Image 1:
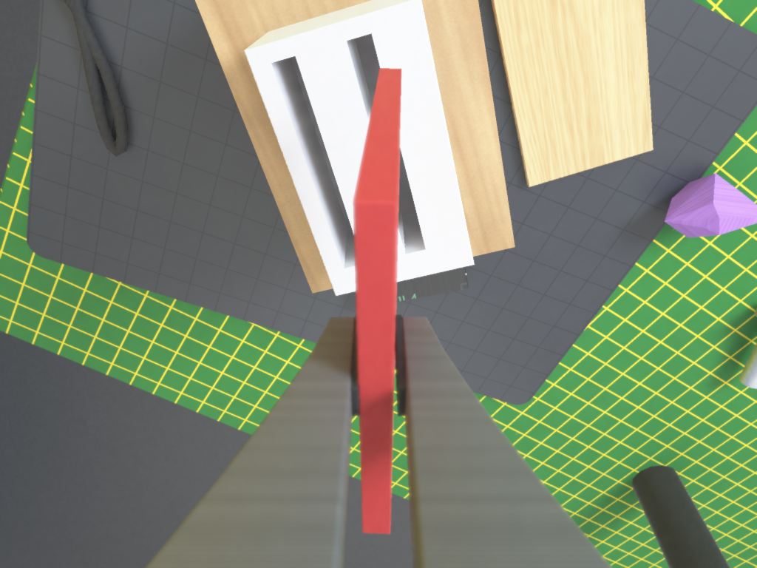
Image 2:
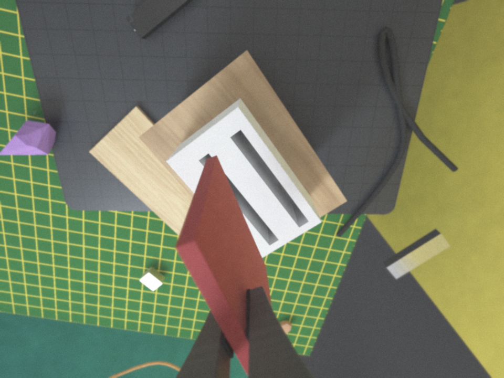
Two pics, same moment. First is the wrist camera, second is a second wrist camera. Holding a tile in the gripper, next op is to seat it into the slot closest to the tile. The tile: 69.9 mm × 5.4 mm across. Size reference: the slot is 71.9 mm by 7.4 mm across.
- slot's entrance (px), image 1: [390, 156]
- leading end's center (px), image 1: [389, 199]
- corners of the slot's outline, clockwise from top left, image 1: [346, 40], [371, 33], [425, 249], [405, 254]
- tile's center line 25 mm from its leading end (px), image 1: [386, 241]
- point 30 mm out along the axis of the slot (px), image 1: [392, 193]
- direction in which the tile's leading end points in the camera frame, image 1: [0.04, -0.55, 0.84]
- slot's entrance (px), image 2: [241, 202]
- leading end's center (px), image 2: [238, 216]
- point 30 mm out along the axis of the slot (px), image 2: [239, 227]
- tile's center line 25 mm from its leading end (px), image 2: [238, 241]
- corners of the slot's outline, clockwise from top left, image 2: [198, 160], [208, 153], [279, 239], [269, 245]
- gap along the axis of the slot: 25.2 mm
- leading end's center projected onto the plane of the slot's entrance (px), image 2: [239, 196]
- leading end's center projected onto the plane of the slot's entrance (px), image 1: [388, 167]

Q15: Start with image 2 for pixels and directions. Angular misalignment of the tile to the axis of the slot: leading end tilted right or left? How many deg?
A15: 2° left

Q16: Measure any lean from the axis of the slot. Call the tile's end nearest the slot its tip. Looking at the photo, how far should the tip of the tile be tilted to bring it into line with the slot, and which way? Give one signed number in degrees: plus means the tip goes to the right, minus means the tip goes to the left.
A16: 2°

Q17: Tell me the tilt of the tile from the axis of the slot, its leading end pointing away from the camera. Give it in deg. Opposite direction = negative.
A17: 2

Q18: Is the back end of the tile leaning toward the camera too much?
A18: Yes

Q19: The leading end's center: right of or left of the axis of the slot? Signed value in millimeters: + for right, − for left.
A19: -1.0

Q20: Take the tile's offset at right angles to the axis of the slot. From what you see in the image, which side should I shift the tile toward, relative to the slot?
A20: The right

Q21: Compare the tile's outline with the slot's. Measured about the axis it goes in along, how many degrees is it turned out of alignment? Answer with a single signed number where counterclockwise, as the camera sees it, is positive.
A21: -15 degrees

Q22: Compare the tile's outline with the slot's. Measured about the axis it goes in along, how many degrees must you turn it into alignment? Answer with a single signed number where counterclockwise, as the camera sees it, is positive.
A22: +15 degrees

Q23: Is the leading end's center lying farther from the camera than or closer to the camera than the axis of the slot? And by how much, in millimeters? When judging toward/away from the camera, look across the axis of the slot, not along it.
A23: 3.8 mm closer

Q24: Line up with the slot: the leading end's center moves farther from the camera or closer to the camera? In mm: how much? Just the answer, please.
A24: 3.8 mm farther

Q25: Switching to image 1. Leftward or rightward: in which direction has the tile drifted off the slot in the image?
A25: Leftward

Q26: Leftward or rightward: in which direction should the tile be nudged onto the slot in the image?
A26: Rightward

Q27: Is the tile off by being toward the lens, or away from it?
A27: Away from the lens, 3.8 mm.
